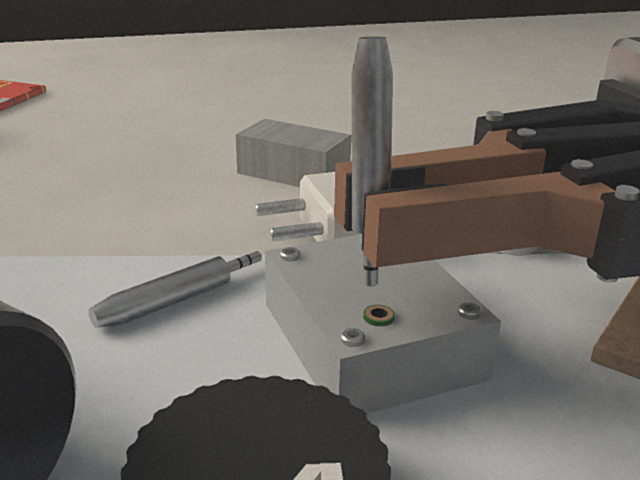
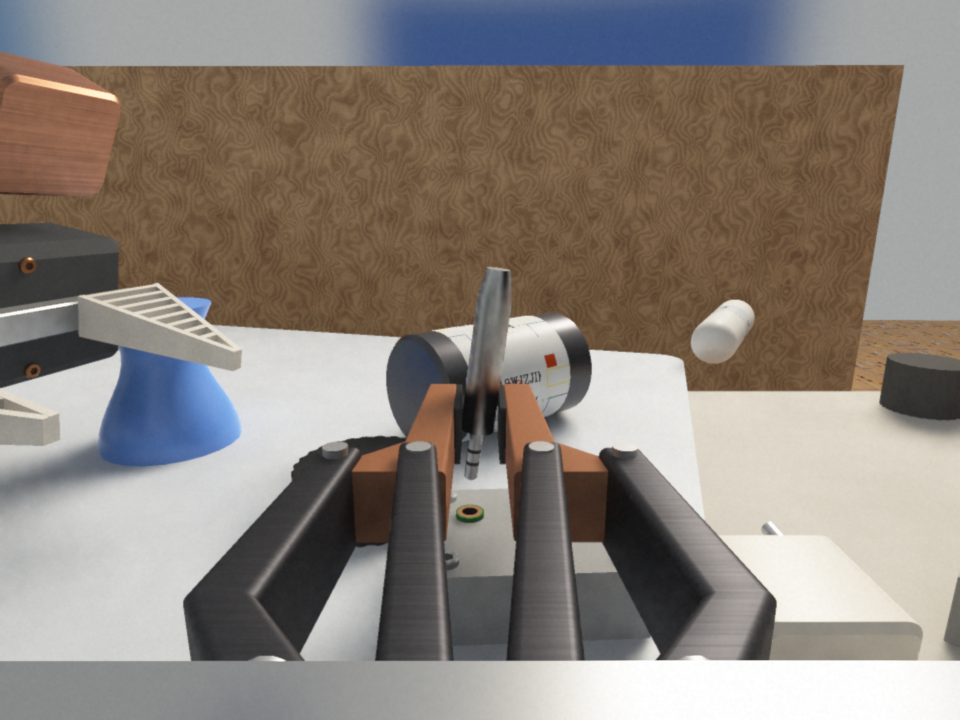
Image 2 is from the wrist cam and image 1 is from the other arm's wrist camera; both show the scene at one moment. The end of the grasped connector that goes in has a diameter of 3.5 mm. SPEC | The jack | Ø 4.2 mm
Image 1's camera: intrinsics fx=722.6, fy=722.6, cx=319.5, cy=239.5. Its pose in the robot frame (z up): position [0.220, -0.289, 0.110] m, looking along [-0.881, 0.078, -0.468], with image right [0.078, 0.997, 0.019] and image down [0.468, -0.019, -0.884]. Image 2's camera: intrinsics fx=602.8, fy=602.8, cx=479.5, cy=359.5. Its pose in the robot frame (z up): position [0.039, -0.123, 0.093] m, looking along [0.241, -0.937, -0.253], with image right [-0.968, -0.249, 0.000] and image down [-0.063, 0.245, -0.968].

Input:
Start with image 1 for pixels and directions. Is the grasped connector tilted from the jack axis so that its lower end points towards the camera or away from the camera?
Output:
Towards

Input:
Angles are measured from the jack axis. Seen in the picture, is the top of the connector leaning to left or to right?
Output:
left

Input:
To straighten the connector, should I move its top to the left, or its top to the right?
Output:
Top to the right

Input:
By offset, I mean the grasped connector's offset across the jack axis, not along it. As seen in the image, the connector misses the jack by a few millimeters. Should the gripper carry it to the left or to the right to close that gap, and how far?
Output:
To the right, 2.4 mm
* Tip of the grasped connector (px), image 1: (370, 284)
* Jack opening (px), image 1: (379, 313)
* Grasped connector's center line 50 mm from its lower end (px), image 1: (372, 65)
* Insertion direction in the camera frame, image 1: [-0.02, 0.88, 0.47]
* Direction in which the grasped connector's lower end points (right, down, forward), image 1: [0.02, 0.93, 0.36]
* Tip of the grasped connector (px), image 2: (470, 478)
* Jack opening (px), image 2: (469, 511)
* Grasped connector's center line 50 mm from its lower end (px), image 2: (495, 292)
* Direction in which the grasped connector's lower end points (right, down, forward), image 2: [-0.13, 0.96, 0.25]
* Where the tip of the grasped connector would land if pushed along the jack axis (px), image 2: (470, 506)
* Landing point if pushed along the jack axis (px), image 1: (369, 314)
